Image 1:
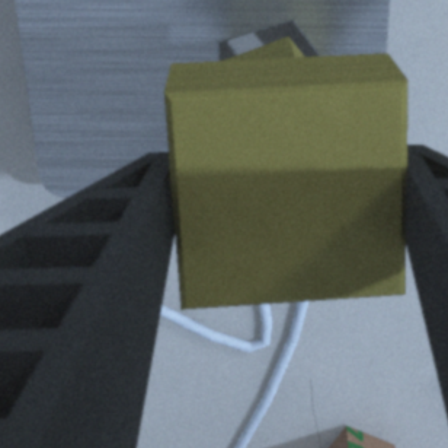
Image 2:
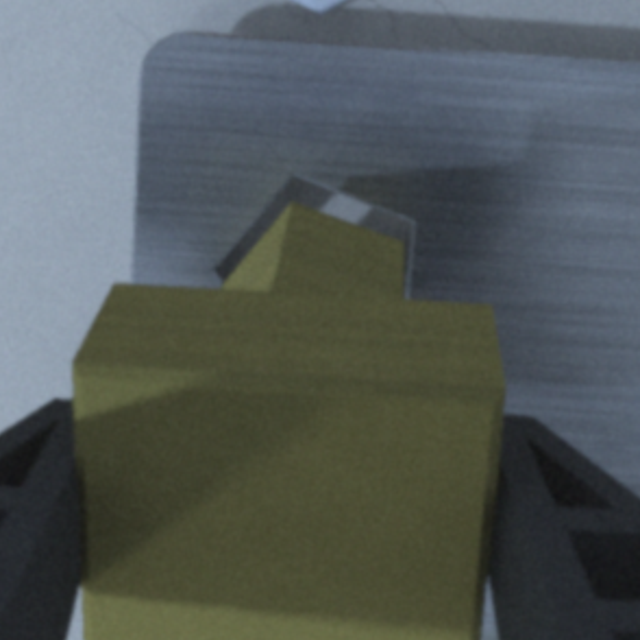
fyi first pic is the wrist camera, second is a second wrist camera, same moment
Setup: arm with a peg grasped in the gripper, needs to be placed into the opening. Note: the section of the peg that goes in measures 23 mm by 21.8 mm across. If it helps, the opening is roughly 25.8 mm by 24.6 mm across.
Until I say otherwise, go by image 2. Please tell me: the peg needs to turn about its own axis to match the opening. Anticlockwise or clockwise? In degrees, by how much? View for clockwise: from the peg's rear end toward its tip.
2° clockwise
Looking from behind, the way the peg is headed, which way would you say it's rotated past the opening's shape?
Counterclockwise.
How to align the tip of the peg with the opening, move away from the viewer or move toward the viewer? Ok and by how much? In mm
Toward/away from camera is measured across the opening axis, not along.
0.3 mm away
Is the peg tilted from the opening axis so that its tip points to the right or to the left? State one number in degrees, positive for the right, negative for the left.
4
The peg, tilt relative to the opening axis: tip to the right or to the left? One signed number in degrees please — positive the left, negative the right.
-4
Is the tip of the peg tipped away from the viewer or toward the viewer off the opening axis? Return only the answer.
toward
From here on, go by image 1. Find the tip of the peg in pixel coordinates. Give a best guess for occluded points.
(271, 90)
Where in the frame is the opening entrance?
(271, 79)
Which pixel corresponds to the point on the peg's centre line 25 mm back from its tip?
(278, 131)
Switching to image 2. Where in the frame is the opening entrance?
(320, 278)
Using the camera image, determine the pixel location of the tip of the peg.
(320, 286)
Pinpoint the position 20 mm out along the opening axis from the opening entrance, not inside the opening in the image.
(321, 328)
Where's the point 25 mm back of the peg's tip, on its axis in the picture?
(306, 386)
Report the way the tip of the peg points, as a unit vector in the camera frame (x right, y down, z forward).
[0.08, -0.35, 0.93]
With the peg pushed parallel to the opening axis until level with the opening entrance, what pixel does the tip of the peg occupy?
(320, 276)
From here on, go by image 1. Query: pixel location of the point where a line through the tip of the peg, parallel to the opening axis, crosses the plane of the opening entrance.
(271, 80)
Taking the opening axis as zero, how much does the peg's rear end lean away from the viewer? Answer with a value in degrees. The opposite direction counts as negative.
-9
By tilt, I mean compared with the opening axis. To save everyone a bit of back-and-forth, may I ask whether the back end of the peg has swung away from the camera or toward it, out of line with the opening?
Toward
